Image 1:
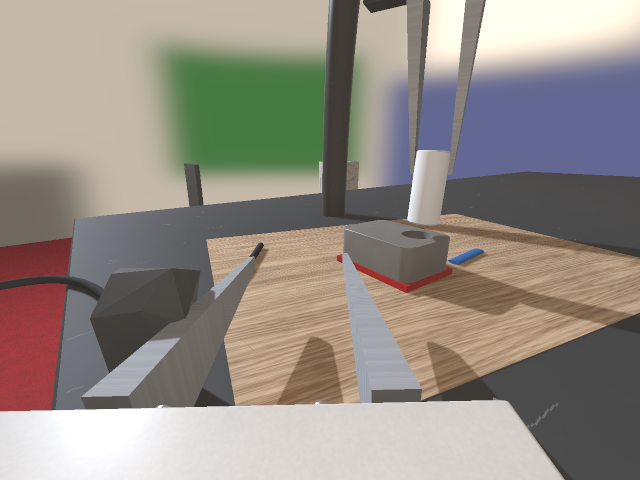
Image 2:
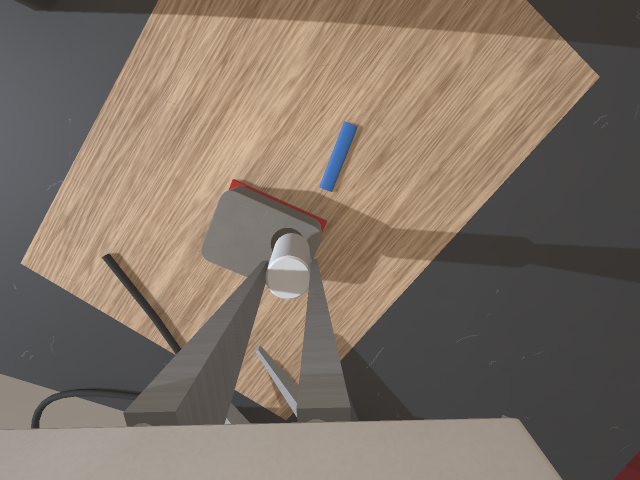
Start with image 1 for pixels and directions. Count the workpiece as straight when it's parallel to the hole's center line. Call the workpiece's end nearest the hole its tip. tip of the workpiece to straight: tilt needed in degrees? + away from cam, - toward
+2°

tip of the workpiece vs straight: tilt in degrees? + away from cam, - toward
-2°

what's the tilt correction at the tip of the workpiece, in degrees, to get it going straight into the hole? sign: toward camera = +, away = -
-2°

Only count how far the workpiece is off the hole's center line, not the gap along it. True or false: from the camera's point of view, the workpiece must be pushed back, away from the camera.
True

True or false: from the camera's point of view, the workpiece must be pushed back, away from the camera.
True

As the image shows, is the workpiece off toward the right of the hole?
Yes

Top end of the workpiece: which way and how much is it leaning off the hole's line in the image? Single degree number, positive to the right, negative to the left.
2°
